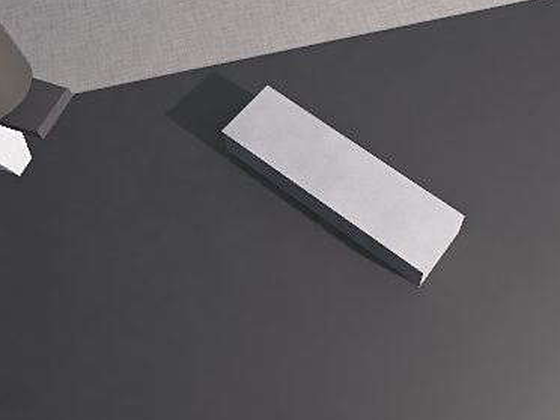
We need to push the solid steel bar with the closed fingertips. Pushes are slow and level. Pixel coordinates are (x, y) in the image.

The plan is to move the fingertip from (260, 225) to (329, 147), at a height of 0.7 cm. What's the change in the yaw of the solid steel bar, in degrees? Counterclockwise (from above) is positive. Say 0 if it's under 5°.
-32
